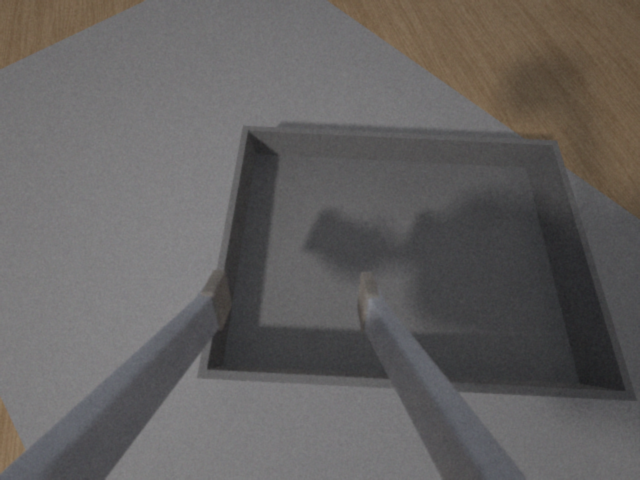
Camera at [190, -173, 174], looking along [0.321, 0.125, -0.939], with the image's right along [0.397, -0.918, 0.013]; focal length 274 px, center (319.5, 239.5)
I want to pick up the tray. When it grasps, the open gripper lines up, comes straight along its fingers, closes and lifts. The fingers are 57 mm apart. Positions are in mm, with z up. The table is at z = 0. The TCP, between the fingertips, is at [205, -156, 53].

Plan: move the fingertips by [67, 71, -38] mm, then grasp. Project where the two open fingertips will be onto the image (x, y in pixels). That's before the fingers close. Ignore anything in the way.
[203, 166] and [287, 167]

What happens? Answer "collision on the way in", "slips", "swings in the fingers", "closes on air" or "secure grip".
secure grip

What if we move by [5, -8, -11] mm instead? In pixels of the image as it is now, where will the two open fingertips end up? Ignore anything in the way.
[256, 290] and [375, 292]

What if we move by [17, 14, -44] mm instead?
[244, 266] and [337, 268]

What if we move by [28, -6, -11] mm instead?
[273, 245] and [385, 246]

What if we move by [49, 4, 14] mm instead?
[266, 178] and [392, 180]
